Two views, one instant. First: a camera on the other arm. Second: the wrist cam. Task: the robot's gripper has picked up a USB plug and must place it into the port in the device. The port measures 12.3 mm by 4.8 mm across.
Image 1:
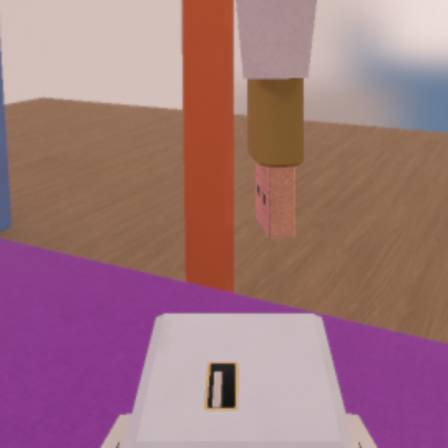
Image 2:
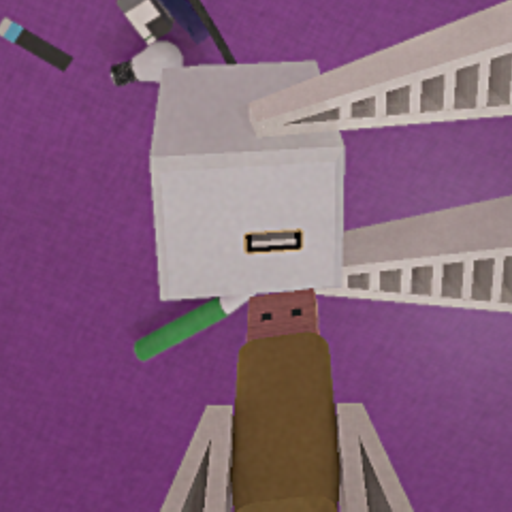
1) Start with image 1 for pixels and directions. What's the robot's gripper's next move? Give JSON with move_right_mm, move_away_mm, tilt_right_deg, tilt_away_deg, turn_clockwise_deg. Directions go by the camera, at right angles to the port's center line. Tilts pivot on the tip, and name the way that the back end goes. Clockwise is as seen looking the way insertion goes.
{"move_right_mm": -9.2, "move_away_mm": -0.7, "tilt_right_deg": 1, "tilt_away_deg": -5, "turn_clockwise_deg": 9}

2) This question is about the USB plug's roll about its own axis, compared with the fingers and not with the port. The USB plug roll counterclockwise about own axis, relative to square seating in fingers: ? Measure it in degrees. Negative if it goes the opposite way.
8.7
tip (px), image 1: (274, 226)
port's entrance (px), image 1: (222, 384)
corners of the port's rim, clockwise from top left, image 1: (210, 363), (235, 363), (235, 408), (207, 408)
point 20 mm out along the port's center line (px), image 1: (221, 282)
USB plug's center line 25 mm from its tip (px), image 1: (274, 81)
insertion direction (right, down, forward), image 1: [0.00, 0.98, 0.19]
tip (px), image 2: (283, 301)
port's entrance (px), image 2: (273, 241)
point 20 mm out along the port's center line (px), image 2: (281, 304)
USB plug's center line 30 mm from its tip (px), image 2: (285, 448)
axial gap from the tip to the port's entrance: 30.0 mm
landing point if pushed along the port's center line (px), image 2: (270, 206)
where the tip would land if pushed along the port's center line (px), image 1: (272, 382)
